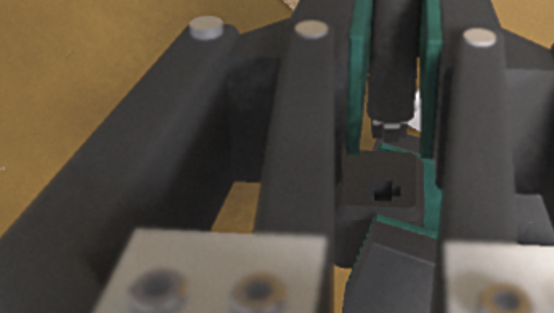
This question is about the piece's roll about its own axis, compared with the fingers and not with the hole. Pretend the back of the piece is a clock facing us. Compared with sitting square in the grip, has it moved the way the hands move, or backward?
It has moved backward, 10°.

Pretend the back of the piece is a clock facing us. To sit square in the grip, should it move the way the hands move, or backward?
It should move the way the hands move, 10°.

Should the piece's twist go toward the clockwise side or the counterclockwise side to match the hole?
clockwise

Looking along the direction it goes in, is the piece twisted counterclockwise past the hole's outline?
Yes.

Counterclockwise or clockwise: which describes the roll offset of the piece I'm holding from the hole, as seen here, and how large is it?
Counterclockwise, 10°.

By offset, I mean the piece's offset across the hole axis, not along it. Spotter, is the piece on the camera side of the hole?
Yes

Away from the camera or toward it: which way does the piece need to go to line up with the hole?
away

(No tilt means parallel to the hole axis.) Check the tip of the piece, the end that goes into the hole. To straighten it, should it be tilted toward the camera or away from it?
Away from it
